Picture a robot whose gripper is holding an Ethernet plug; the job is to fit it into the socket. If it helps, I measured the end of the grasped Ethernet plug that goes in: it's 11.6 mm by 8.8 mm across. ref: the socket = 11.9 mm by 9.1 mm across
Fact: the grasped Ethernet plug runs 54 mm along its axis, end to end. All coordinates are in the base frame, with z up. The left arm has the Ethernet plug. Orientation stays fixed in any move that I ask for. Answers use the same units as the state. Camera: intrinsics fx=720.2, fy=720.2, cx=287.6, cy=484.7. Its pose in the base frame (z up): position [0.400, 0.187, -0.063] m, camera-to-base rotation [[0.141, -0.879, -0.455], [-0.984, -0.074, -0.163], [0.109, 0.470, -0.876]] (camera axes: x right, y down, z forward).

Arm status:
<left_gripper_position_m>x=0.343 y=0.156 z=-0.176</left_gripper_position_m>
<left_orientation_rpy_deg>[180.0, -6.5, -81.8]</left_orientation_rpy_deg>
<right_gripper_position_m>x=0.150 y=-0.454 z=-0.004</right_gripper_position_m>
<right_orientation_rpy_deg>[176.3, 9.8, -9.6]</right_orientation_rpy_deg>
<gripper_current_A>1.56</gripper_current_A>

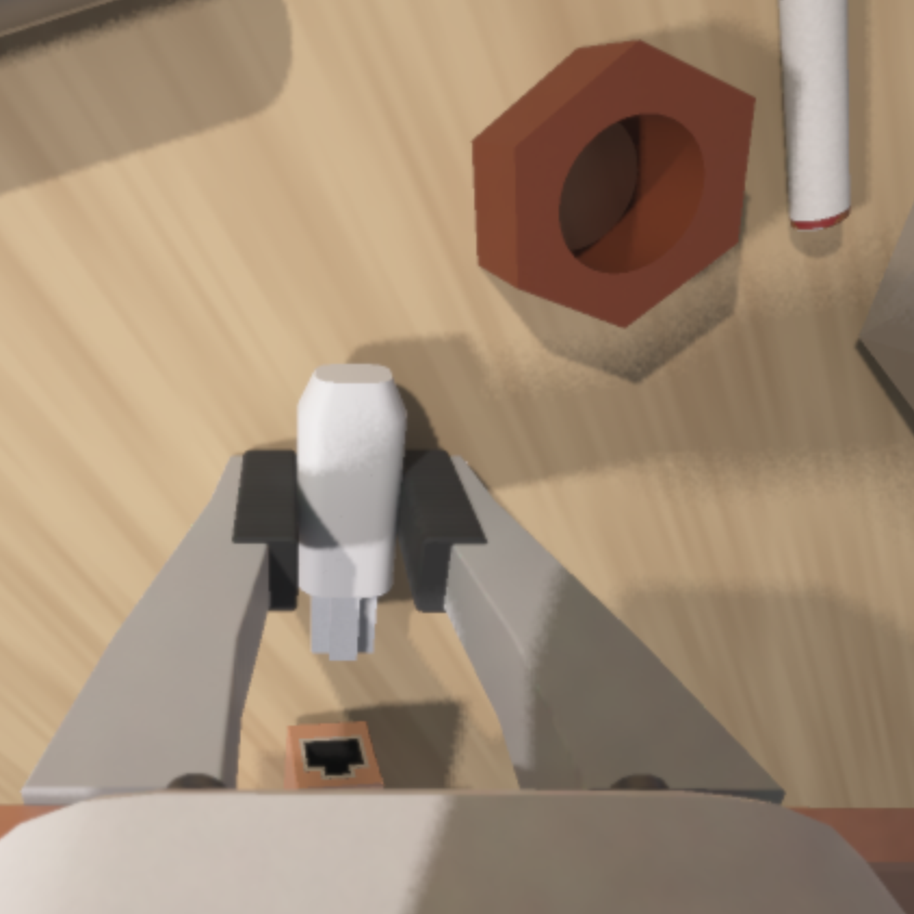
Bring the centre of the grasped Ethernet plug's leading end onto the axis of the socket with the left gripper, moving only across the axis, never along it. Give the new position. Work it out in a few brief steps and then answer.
Now at x=0.343 y=0.156 z=-0.176
Move by x=0.000 y=0.000 z=0.001
x: 0.343 + 0.000 = 0.343
y: 0.156 + 0.000 = 0.156
z: -0.176 + 0.001 = -0.175
Final answer: x=0.343 y=0.156 z=-0.175

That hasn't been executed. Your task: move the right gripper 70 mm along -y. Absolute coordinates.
x=0.150 y=-0.524 z=-0.004
